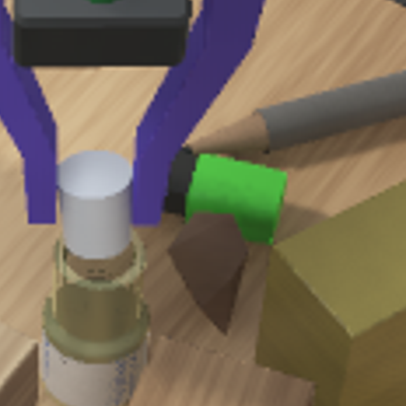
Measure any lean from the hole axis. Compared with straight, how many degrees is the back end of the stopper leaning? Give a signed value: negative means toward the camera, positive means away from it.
+10°
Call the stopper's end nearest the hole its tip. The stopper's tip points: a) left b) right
b
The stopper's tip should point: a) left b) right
a
